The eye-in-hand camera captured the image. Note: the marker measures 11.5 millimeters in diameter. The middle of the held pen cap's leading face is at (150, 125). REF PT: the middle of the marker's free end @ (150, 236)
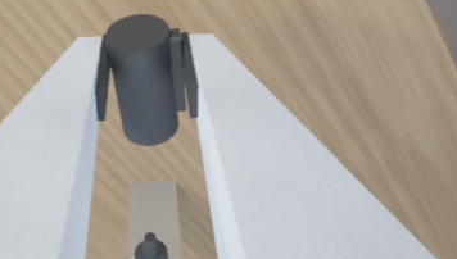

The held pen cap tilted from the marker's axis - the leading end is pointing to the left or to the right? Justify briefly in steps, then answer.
Leading end at (150, 125)
30 mm back along its center line: (137, 32)
If it were straight, that would be at (145, 23)
The difference has a component of 8.1 px to the left
At about 4.32 px/mm, that's 8.1 / 4.32 = 1.9 mm
Its rear end leans asin(1.9 / 30) = 4° that way, so its leading end points to the right
=> right
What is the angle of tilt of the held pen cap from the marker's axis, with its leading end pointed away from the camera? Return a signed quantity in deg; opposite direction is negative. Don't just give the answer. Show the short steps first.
Leading end at (150, 125)
30 mm back along its center line: (137, 32)
If it were straight, that would be at (145, 23)
The difference has a component of 7.1 px nearer to the camera
At about 1.99 px/mm, that's 7.1 / 1.99 = 3.6 mm
Its rear end leans asin(3.6 / 30) = 7° that way, so its leading end points further from the camera
=> 7
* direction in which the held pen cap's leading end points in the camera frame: [0.09, 0.81, 0.58]
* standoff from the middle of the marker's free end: 42.0 mm
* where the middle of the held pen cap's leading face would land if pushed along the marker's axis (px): (157, 236)
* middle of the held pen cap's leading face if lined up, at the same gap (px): (142, 125)
